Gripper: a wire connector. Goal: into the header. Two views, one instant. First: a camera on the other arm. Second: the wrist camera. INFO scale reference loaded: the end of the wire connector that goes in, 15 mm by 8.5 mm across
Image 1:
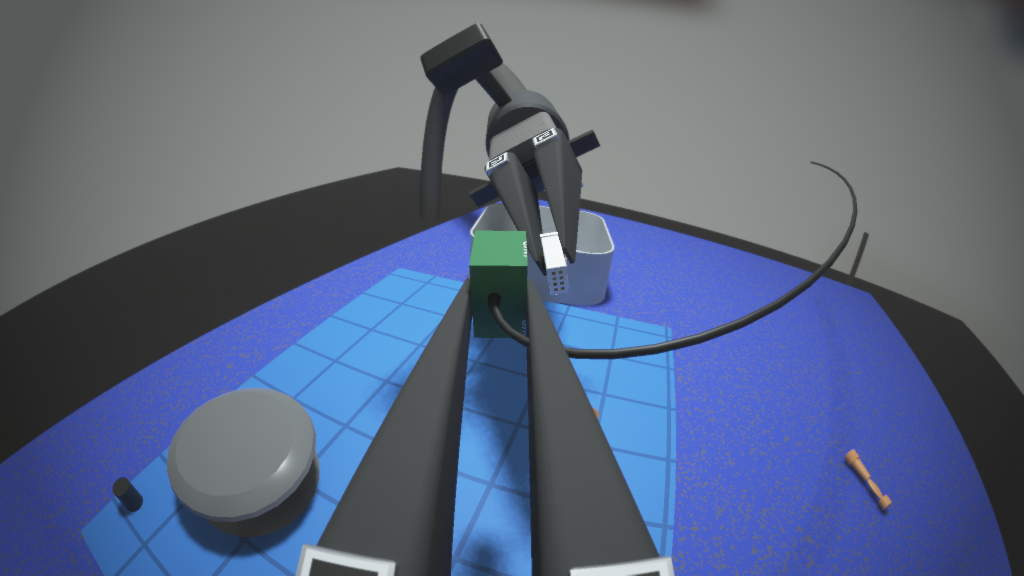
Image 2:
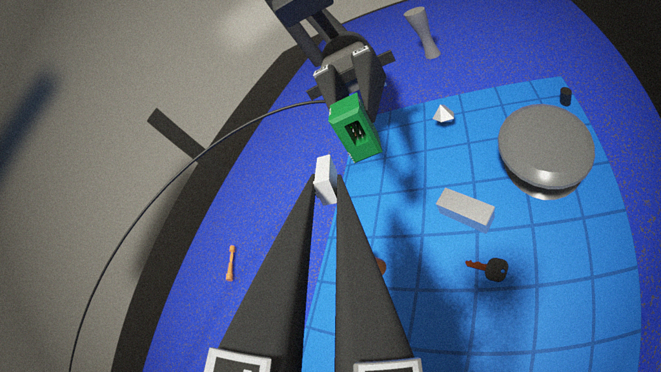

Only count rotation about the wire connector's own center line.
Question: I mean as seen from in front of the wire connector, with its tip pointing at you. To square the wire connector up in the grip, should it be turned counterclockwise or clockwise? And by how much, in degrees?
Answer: Counterclockwise, 19 degrees
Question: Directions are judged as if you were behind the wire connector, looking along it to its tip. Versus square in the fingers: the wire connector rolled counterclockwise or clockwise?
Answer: Counterclockwise
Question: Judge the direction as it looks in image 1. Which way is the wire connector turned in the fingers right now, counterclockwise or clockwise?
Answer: Clockwise
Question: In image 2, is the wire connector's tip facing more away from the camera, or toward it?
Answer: Away
